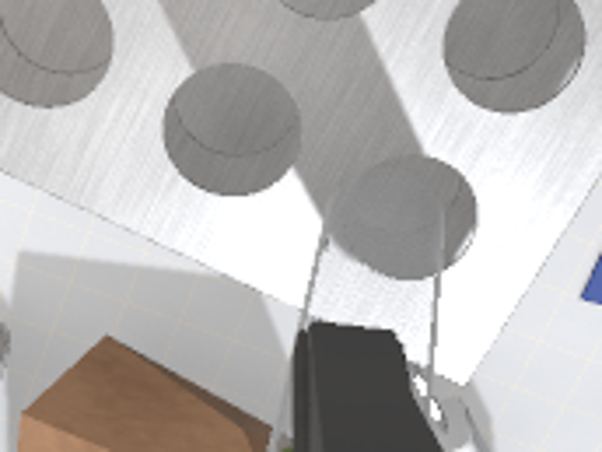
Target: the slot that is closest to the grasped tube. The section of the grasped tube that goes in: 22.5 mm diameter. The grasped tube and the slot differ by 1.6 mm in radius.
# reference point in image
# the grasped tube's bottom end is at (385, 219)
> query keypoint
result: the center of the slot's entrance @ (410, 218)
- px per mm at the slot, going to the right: 5.3
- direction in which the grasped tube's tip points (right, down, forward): [0.13, -0.51, 0.85]
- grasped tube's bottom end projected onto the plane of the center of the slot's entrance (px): (384, 215)
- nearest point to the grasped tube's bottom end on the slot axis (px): (411, 223)
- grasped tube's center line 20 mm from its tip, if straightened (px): (393, 262)
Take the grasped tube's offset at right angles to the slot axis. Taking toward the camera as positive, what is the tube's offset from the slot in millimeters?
2 mm
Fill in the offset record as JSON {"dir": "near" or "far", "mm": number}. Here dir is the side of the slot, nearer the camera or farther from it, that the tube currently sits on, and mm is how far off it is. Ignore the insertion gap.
{"dir": "near", "mm": 2}
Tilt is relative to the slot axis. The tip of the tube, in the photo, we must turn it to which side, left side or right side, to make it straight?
left
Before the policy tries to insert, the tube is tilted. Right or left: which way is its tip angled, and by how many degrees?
Right, 9.9 degrees
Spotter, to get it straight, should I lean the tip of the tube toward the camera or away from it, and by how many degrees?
Away from the camera, 5.7°
